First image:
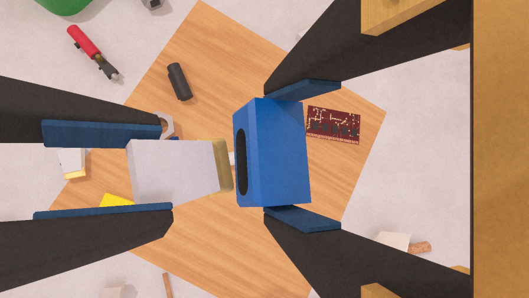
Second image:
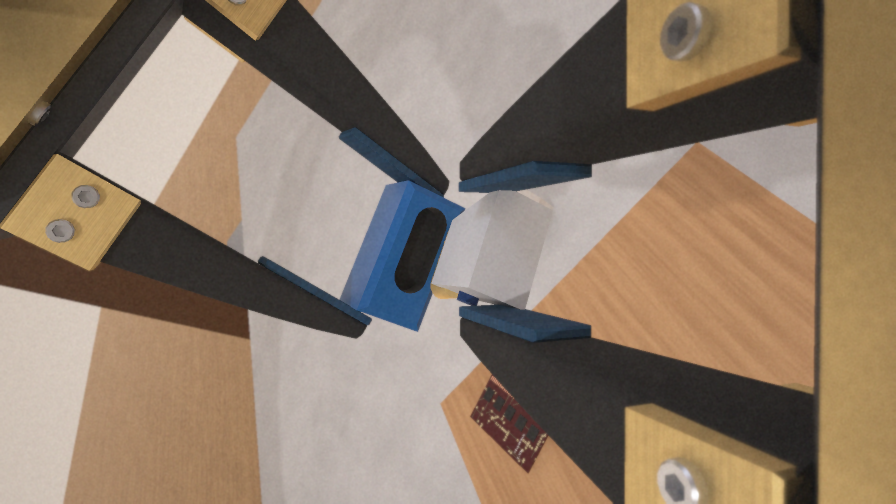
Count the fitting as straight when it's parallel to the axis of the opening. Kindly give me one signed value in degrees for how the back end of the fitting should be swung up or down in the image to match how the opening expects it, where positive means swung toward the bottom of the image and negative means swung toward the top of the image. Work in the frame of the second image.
+9°

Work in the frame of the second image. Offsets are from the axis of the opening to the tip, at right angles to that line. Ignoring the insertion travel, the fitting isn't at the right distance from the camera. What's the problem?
It's too far from the camera.

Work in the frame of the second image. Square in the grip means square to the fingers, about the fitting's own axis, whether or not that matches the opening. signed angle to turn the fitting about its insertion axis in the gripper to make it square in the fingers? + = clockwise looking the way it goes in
-23°

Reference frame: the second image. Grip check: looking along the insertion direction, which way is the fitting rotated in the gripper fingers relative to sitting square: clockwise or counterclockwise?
Clockwise

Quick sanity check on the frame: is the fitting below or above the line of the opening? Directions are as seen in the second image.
Below

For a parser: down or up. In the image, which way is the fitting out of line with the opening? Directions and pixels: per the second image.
down

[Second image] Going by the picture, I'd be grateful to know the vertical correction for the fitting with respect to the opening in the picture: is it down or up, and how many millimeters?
Up, 1.7 mm

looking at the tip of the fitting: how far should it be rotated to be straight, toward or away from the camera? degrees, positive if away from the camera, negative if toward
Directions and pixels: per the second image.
-2°

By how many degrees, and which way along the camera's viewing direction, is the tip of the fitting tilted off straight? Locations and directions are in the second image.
2° away from the camera
